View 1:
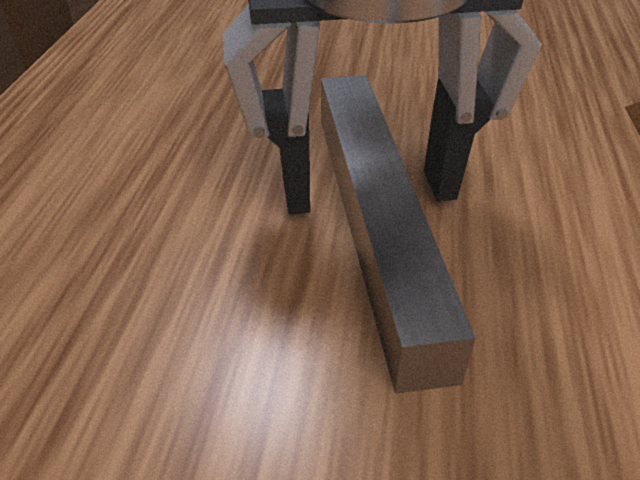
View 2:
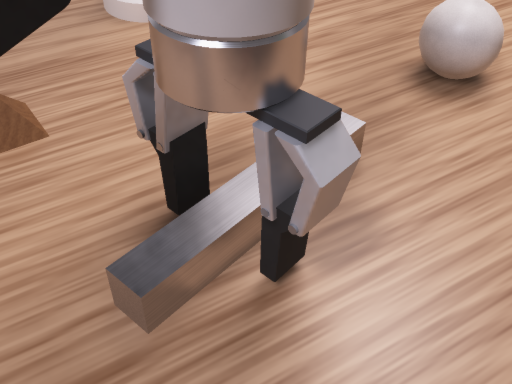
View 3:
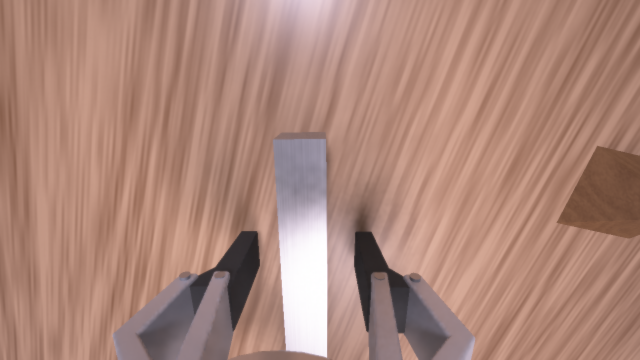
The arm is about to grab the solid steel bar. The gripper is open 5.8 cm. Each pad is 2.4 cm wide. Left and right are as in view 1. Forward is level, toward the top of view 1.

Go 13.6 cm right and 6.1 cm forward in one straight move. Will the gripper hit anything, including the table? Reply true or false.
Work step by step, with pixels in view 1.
Path of the gripper's tip: (369, 190) to (615, 120)
Height above the table: 0.6 cm to 0.6 cm
After 1.8 cm, a finger hits the solid steel bar at (338, 135).
Answer: true
